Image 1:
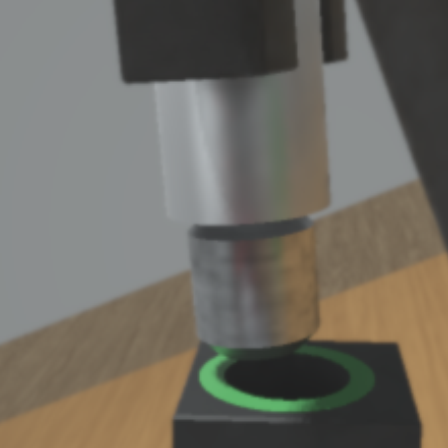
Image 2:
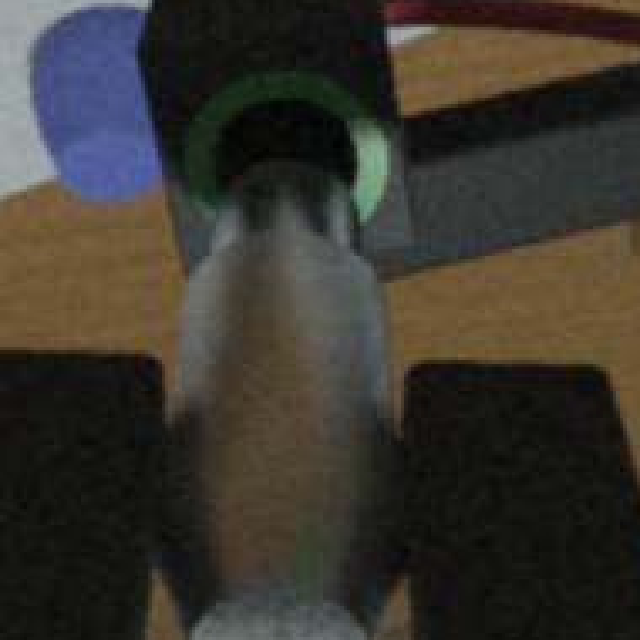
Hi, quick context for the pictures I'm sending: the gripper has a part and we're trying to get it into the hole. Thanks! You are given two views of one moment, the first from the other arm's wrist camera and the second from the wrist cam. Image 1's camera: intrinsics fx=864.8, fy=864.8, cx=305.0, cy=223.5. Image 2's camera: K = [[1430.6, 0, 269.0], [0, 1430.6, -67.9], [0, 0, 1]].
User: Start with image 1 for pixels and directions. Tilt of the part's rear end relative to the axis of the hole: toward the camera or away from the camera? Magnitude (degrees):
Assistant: away, 0.8°
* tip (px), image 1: x=260, y=344
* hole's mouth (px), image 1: x=287, y=375
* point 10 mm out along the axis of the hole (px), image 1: x=289, y=279
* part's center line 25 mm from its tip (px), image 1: x=240, y=93
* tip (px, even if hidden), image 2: x=287, y=210
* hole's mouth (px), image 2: x=285, y=163
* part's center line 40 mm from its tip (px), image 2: x=279, y=599
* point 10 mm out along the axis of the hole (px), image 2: x=283, y=222
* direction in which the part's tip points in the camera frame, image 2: [0.02, -0.40, 0.91]
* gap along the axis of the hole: 3.1 mm
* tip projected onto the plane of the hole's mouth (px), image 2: x=288, y=192
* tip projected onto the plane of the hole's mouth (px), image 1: x=259, y=373
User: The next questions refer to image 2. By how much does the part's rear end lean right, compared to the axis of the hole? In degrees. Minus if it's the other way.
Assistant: 0.4
